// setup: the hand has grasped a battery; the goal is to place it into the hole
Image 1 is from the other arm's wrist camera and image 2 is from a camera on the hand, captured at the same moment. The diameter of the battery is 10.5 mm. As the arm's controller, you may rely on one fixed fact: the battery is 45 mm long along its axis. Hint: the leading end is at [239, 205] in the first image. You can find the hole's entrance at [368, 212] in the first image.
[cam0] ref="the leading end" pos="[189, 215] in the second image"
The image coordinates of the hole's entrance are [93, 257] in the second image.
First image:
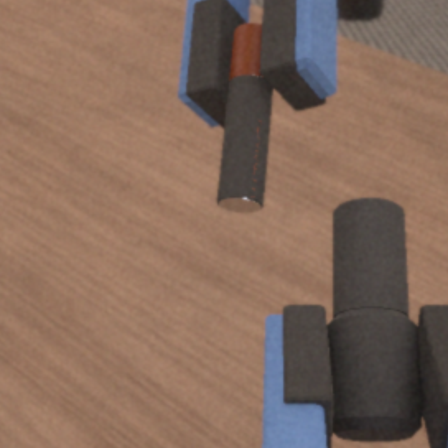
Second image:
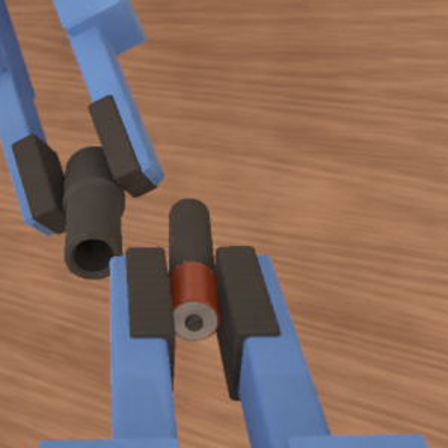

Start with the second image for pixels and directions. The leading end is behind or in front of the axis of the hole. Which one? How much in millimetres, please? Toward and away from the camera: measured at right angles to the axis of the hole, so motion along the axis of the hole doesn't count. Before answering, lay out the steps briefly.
The second image: leading end at [189, 215], hole at [93, 257]
The first image: leading end at [239, 205], hole at [368, 212]
Let g be the gap along the axis, d the offset away from the second image's camera, and s the offset to the right in the second image
s ≈ 26.1 mm
In the second image it looks -11.0 mm out along the axis: 0.6 g + 0.8 d - 0.09 s = -11.0
In the first image it looks 2.1 mm out along the axis: 0.9 g - 0.41 d - 0.12 s = 2.1
Solving: g = 0.7 mm, d = -11.3 mm
Answer: in front, 11.3 mm
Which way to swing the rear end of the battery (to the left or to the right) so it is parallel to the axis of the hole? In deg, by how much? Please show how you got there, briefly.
Leading end at [189, 215]
30 mm back along its center line: [192, 281]
If it were straight, that would be at [204, 289]
The difference has a component of 11.3 px to the left
At about 4.53 px/mm, that's 11.3 / 4.53 = 2.5 mm
Its rear end leans asin(2.5 / 30) = 5° that way, so its leading end points to the right
Answer: right, 5°
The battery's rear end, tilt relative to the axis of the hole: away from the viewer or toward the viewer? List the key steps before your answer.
Leading end at [189, 215]
30 mm back along its center line: [192, 281]
If it were straight, that would be at [204, 289]
The difference has a component of 8.6 px toward the viewer
At about 3.58 px/mm, that's 8.6 / 3.58 = 2.4 mm
Its rear end leans asin(2.4 / 30) = 5° that way, so its leading end points away from the viewer
Answer: toward
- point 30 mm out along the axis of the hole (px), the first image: [365, 98]
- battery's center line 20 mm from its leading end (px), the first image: [247, 124]
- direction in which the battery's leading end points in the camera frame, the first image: [-0.07, 0.94, -0.34]
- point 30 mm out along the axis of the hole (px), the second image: [92, 335]
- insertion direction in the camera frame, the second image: [-0.02, -0.47, 0.88]
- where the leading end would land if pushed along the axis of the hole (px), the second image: [189, 213]
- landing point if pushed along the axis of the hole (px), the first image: [239, 208]
